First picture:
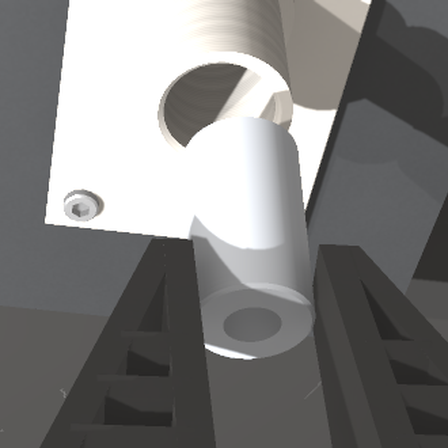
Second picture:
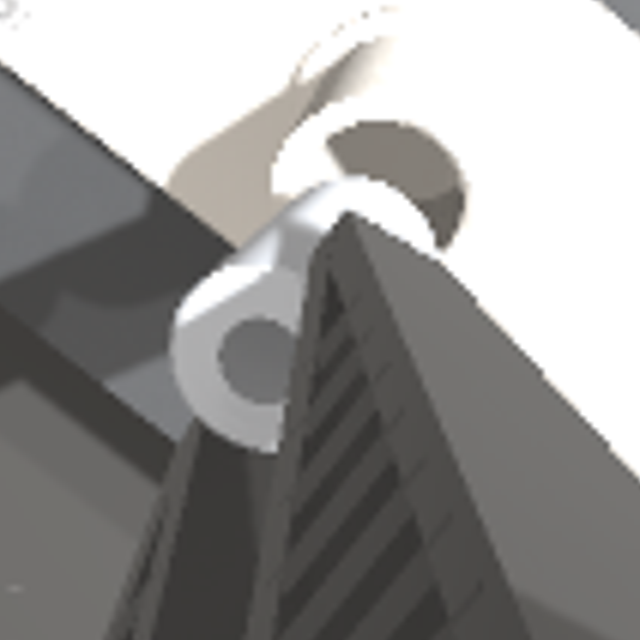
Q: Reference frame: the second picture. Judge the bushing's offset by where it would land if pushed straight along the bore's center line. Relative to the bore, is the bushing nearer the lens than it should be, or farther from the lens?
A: Farther

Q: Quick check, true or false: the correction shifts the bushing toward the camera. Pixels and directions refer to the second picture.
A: True

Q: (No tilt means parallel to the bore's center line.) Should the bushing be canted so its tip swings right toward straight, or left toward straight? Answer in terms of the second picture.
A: Left

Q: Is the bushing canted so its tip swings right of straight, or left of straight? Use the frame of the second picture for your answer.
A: Right

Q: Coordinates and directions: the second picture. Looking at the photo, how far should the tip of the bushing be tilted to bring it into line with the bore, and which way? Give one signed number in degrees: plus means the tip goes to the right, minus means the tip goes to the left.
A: -8.0°
